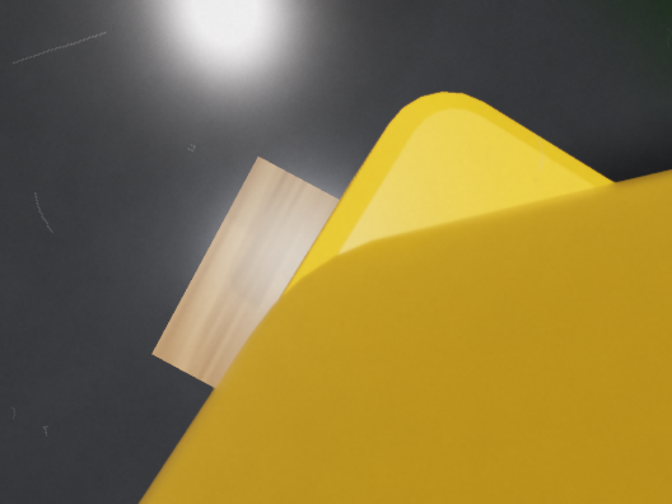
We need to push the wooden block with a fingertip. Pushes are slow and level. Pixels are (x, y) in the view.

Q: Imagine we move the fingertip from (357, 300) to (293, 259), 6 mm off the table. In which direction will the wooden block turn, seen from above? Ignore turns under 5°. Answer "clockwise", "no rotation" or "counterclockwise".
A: counterclockwise
